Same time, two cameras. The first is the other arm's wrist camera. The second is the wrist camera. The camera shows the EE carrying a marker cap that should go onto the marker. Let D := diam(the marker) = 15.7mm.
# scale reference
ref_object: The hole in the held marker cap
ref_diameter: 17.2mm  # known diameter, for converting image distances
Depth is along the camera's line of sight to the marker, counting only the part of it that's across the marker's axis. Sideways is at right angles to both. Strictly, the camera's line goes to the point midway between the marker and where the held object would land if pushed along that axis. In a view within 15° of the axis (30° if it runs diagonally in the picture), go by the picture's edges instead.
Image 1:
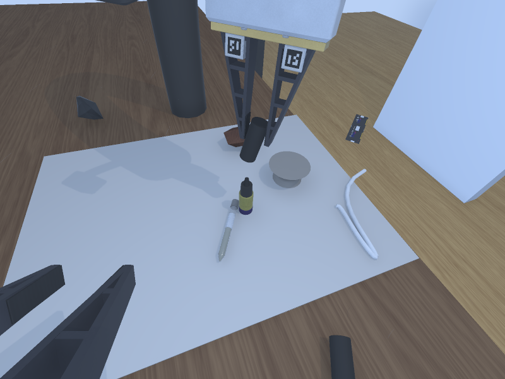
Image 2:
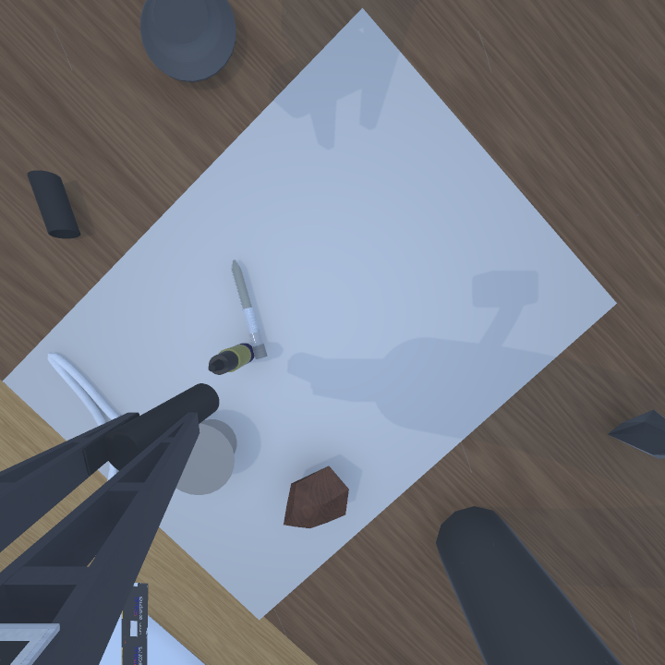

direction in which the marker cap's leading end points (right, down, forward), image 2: [0.22, -0.21, 0.95]
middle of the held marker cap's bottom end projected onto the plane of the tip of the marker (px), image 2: (221, 387)
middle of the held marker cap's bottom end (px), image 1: (247, 157)
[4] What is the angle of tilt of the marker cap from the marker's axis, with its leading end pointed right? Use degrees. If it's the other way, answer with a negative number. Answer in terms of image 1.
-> -15
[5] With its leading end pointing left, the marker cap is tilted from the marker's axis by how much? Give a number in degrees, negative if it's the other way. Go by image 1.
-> +15
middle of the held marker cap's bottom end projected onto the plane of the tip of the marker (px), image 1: (247, 169)
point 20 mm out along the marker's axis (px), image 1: (247, 166)
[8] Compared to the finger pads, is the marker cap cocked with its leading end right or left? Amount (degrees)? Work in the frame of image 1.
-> 13° left
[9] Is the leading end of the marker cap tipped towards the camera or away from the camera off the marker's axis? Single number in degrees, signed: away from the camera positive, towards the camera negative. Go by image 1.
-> -2
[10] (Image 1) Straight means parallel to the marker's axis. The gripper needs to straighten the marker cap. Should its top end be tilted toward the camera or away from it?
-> toward
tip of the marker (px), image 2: (211, 368)
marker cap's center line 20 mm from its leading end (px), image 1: (252, 143)
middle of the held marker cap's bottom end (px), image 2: (205, 398)
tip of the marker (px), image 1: (246, 178)
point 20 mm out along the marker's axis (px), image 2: (194, 375)
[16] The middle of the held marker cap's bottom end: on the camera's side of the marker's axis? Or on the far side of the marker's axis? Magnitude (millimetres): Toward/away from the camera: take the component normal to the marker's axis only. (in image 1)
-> 14 mm to the far side
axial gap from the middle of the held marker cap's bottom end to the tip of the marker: 21 mm
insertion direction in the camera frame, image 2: [0.00, -0.08, 1.00]
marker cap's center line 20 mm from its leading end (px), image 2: (176, 417)
